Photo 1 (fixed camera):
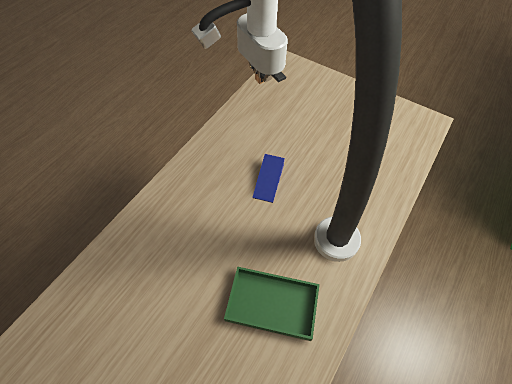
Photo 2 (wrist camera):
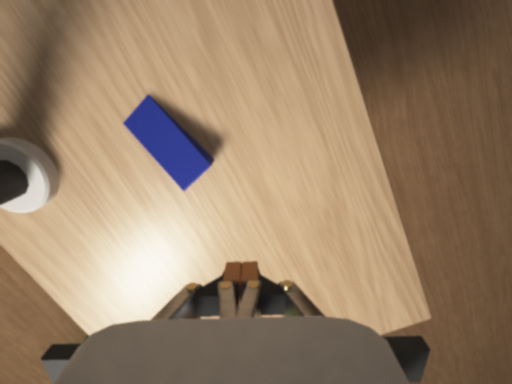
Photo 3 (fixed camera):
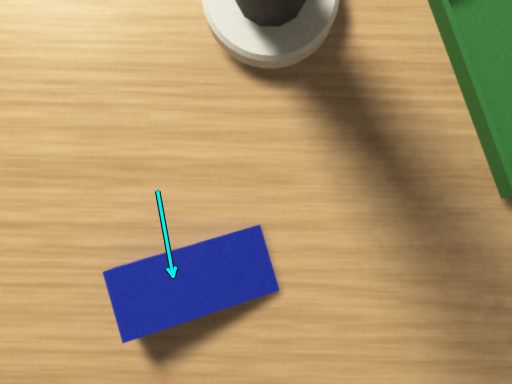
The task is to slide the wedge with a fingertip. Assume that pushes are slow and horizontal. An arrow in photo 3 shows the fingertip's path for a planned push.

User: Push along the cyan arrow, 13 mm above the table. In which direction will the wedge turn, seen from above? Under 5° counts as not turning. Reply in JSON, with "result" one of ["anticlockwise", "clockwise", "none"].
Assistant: {"result": "none"}

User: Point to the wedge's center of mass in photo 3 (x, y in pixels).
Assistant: [175, 286]
